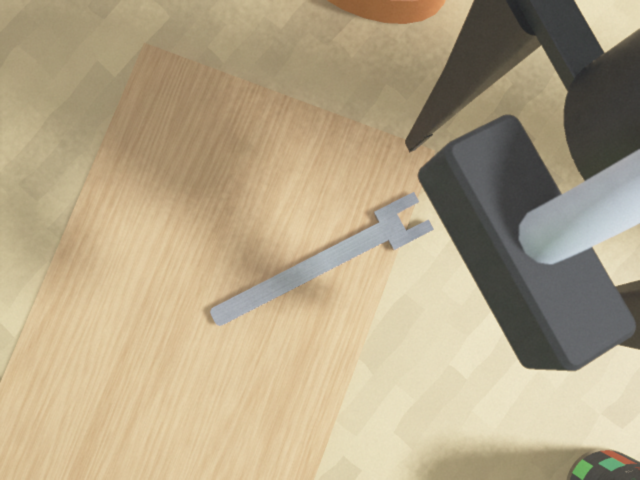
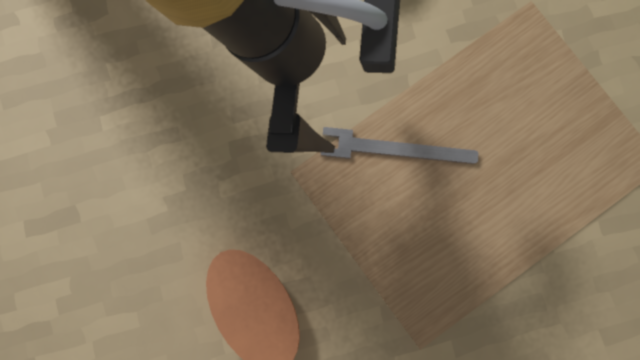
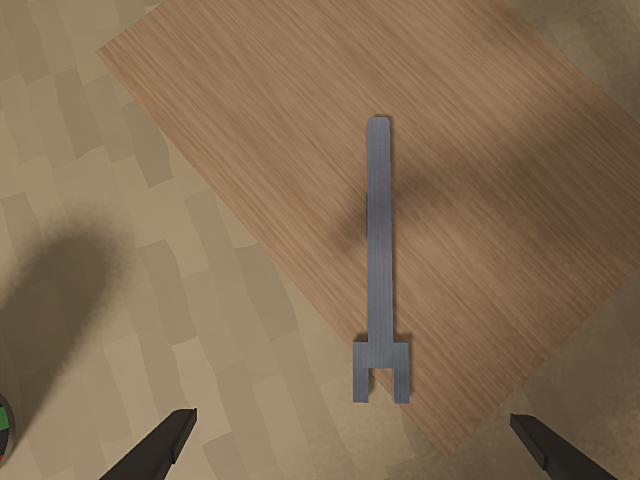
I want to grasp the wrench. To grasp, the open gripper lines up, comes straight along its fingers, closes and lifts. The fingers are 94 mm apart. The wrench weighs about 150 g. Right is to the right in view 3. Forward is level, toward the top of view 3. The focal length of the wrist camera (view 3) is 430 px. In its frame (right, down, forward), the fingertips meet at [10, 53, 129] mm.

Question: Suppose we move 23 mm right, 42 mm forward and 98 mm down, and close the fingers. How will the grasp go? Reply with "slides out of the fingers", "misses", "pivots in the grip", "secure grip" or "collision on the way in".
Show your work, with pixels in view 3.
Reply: Open fingertips: [294, 294] and [467, 297]
Their height above the table: 6 mm
Way in: clear.
The fingers overlap it by 2 mm from their tips.
Width at the pads: 12 mm
Once gripped, the pads press on it head-on.
Weight: about 150 g
Center of mass: [378, 265]
The pads can hold that.
Answer: secure grip
